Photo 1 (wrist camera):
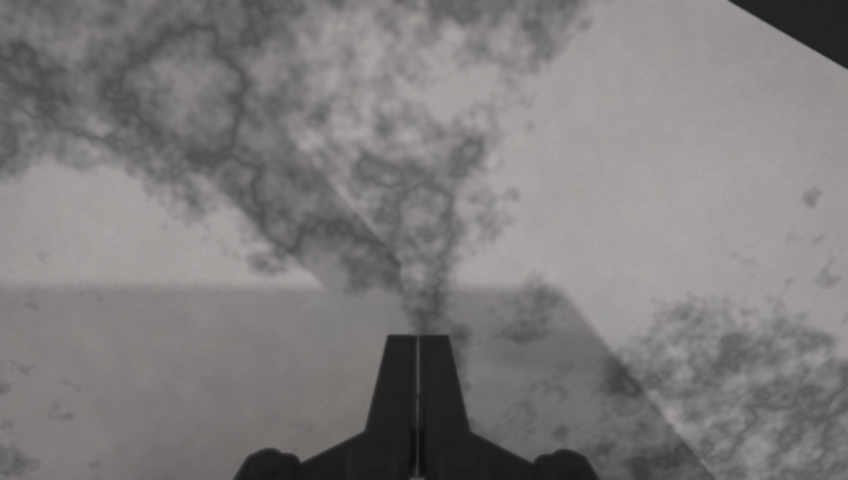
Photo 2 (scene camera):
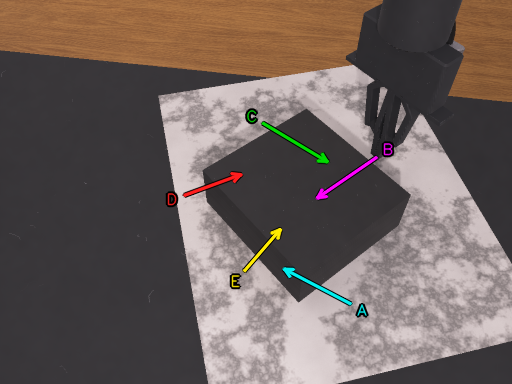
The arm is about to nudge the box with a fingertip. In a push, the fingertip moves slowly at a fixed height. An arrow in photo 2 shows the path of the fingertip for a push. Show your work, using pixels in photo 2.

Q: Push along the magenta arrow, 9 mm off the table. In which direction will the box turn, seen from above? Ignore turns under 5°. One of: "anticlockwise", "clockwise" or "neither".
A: Center of mass: [302, 198]
Path: [376, 157] to [317, 197]
The line of the push goes through the center of mass.
That leaves almost no lever to turn it.
Answer: neither
